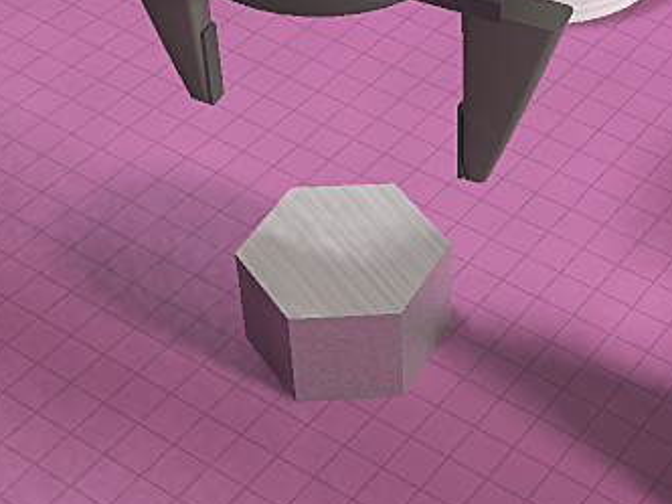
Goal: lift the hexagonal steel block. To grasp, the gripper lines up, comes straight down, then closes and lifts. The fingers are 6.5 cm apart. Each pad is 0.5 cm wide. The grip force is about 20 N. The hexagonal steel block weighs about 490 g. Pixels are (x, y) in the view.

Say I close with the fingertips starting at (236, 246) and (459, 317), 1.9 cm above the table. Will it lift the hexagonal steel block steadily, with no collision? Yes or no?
Yes
